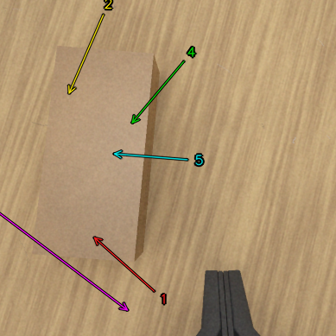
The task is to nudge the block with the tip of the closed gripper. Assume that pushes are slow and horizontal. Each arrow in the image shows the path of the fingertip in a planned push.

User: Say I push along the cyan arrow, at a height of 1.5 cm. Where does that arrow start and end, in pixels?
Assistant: From (187, 159) to (114, 153)

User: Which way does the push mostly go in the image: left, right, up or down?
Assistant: left

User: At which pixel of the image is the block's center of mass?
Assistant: (102, 154)

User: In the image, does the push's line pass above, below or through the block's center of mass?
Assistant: Through it

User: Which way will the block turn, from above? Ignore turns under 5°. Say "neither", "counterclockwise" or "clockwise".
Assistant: neither
